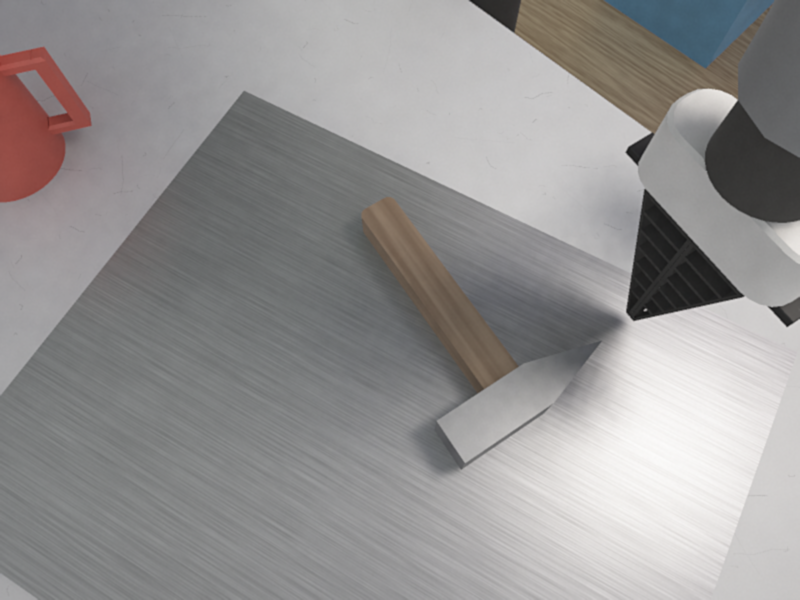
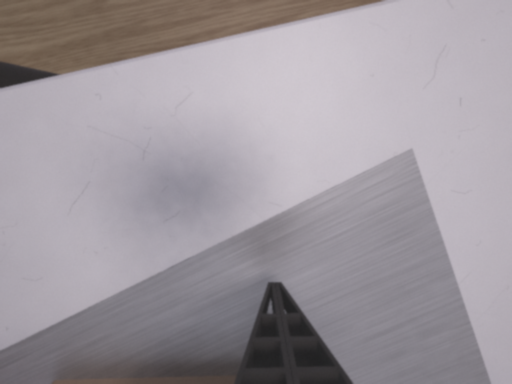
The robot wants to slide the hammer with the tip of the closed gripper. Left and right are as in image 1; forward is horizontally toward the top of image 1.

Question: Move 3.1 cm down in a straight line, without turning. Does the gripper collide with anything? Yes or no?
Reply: Yes
